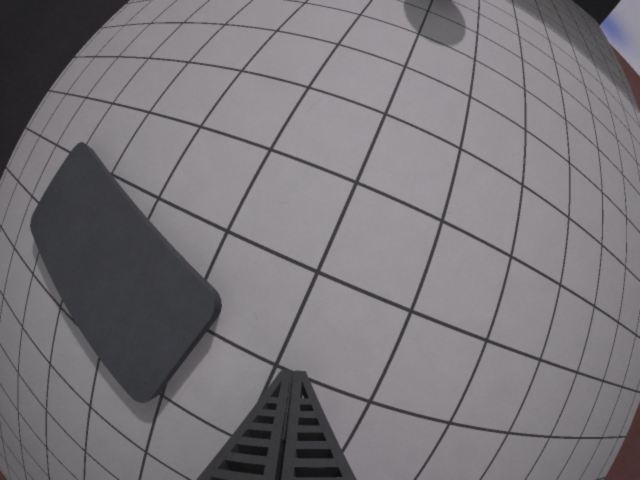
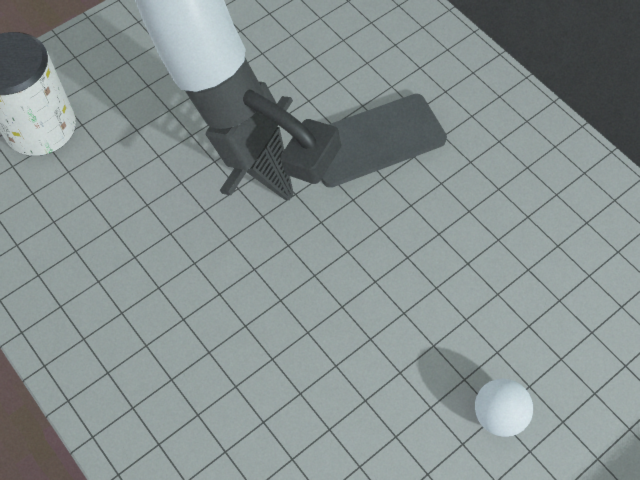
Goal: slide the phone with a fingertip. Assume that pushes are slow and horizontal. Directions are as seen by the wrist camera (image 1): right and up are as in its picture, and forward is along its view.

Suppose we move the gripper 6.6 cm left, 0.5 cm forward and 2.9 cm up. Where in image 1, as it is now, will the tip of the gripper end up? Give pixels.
(144, 293)

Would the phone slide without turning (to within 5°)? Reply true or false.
true
